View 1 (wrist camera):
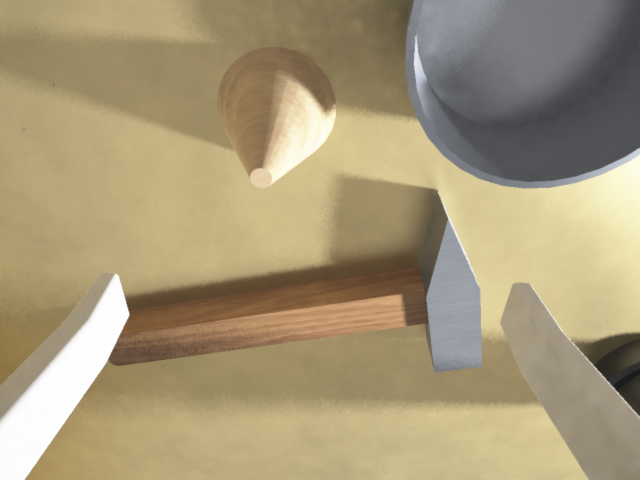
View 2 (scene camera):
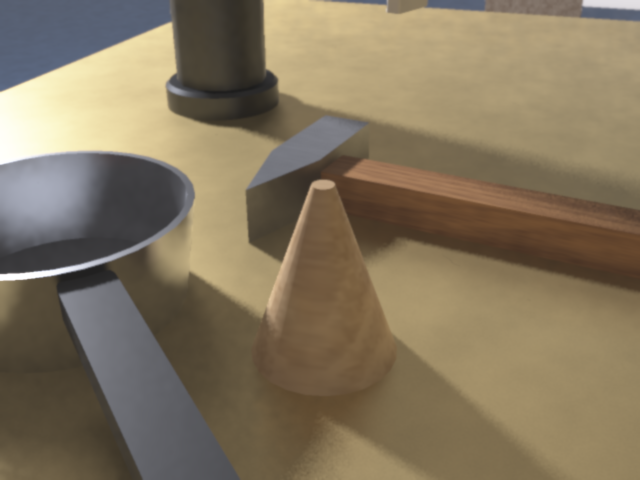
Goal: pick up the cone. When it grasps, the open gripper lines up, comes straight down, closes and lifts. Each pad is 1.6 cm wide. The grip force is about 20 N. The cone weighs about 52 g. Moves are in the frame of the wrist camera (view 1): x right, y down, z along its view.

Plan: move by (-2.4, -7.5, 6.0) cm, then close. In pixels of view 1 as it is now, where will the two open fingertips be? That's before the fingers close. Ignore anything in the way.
(124, 90) and (389, 97)

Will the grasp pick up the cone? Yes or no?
No
